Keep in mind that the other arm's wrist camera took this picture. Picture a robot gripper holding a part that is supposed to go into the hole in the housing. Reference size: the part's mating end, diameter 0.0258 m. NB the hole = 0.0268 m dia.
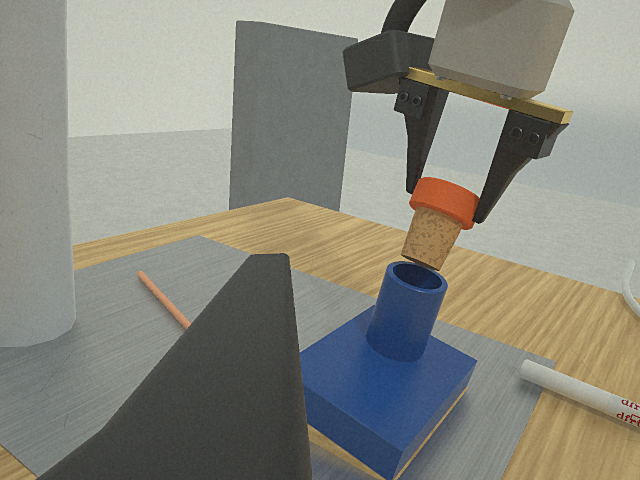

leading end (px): [419, 262]
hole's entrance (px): [417, 276]
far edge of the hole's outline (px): [420, 266]
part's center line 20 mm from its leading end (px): [434, 228]
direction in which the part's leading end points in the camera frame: [-0.40, 0.91, -0.06]
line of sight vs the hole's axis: 66°
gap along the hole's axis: 5.4 mm
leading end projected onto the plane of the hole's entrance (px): [416, 271]
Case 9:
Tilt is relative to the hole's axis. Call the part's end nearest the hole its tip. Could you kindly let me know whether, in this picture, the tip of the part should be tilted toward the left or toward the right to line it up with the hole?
The tip should be tilted toward the right.
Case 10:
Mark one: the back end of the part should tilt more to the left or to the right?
left
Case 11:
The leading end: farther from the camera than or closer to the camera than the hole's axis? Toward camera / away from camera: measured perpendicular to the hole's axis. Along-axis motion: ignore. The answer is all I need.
farther
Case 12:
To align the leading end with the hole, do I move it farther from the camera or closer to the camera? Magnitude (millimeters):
5.3 mm closer
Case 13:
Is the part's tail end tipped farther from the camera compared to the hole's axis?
yes
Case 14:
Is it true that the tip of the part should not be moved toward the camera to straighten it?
Yes
